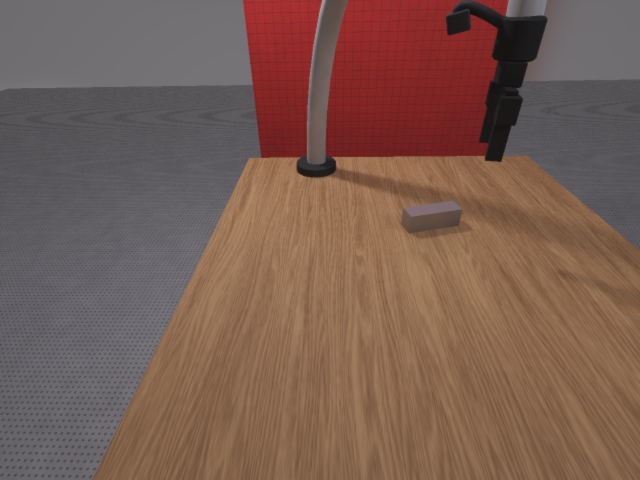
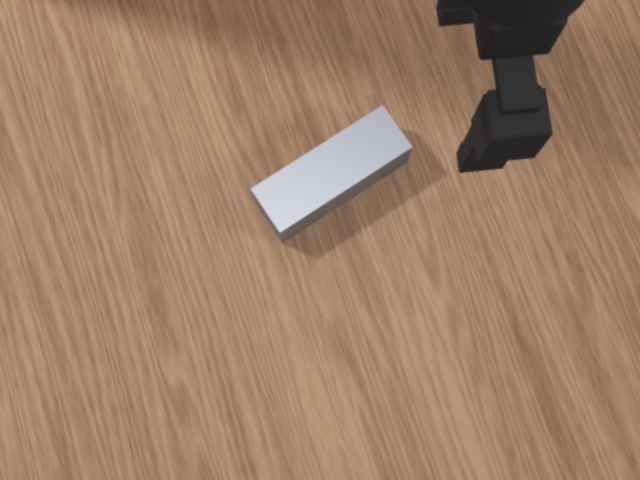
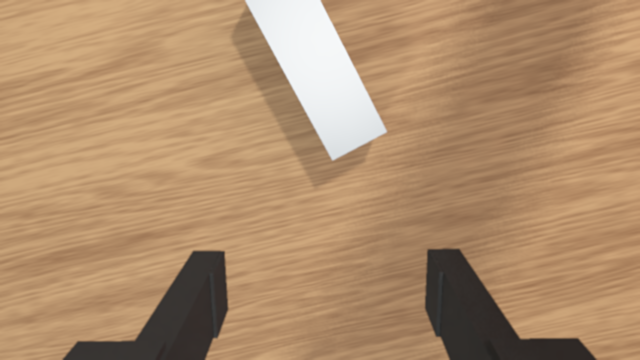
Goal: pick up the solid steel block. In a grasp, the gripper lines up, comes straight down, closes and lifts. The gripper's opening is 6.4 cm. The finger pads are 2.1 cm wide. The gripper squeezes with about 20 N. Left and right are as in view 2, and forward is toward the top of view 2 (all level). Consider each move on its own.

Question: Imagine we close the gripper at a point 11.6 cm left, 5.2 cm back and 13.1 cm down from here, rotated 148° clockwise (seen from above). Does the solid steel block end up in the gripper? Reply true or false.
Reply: false

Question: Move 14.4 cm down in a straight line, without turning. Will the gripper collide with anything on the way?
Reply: Yes.

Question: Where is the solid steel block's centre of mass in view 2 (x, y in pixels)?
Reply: (331, 175)

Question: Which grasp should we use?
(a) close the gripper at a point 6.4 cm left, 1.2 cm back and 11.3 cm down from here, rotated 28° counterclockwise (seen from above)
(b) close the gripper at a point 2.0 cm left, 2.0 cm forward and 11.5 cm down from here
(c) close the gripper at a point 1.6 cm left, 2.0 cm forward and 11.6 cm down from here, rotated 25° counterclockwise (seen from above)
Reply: (a)

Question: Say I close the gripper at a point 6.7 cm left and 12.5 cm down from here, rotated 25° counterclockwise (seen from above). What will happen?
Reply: It's held firmly, and lifts cleanly.

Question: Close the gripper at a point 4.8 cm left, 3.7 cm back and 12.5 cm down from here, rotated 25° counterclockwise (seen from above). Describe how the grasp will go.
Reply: A finger hits the solid steel block on the way in.

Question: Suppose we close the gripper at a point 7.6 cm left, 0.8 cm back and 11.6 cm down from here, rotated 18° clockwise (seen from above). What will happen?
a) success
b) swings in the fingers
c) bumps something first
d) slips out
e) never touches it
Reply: c

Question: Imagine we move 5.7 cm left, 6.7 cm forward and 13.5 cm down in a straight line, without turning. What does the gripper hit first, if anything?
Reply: The solid steel block

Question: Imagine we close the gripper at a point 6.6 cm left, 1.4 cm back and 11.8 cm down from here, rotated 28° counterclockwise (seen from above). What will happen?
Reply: It's held firmly, and lifts cleanly.

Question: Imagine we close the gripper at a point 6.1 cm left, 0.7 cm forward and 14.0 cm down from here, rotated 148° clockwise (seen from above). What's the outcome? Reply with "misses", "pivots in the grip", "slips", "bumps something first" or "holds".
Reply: bumps something first
